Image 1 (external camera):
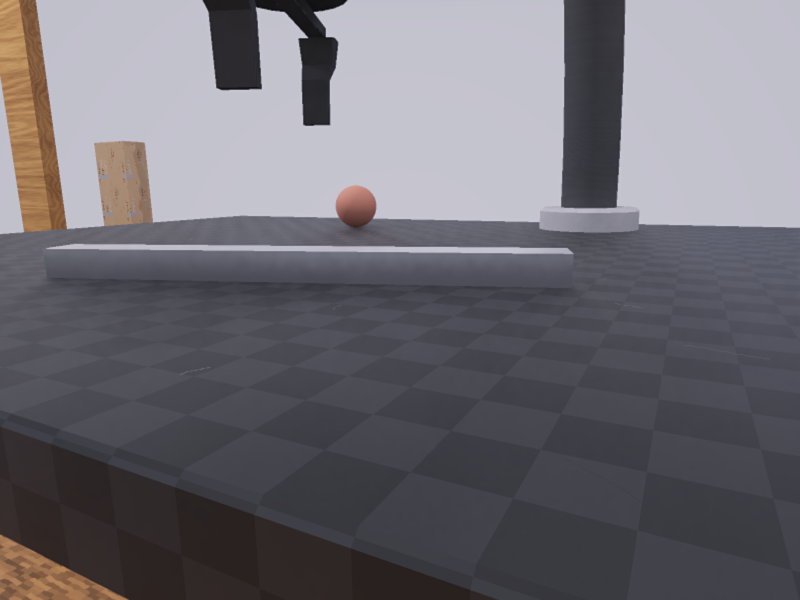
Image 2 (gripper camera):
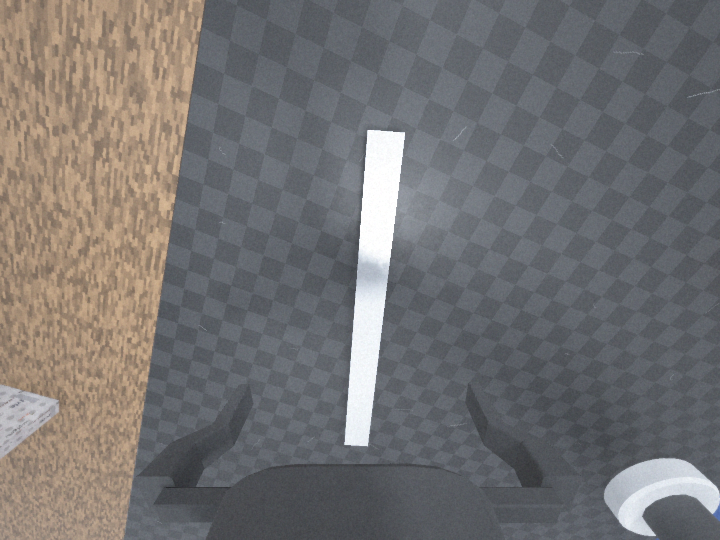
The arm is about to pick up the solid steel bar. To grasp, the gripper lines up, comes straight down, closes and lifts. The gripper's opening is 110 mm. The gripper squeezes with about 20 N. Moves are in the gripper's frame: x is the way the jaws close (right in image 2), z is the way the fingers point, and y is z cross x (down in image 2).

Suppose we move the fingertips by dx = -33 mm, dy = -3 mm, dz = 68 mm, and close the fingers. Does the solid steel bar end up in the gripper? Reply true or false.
true

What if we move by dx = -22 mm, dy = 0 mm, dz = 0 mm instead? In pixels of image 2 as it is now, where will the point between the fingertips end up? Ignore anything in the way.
(314, 394)

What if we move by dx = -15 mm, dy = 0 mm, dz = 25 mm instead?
(333, 361)

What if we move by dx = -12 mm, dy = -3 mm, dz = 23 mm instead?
(337, 358)

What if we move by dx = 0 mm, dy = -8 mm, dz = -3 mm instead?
(357, 386)

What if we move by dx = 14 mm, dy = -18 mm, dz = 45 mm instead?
(381, 316)

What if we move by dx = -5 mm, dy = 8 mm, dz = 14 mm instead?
(350, 384)

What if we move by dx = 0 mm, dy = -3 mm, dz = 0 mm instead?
(358, 389)
